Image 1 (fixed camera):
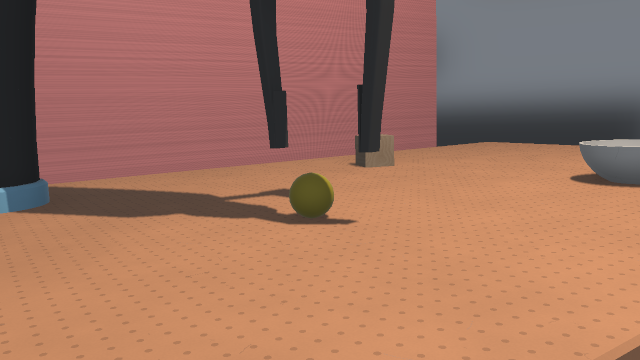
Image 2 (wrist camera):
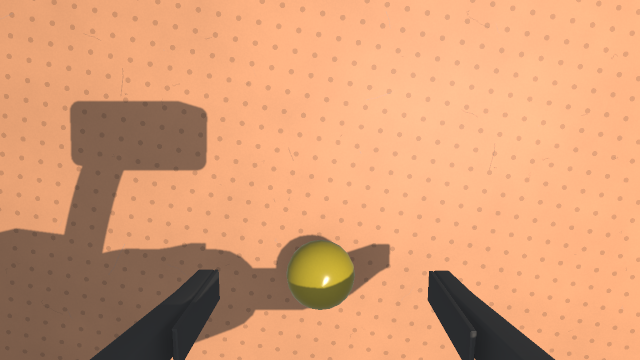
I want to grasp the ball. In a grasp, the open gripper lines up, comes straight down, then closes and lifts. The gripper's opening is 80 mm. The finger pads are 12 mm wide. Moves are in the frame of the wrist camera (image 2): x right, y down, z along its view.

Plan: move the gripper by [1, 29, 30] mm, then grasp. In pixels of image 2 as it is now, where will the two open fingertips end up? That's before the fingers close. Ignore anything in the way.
[239, 328] and [412, 329]

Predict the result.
The fingers miss it, and close on air.

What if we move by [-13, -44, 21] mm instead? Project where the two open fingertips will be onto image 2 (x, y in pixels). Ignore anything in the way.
[201, 171] and [384, 171]

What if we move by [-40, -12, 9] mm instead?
[126, 248] and [323, 249]
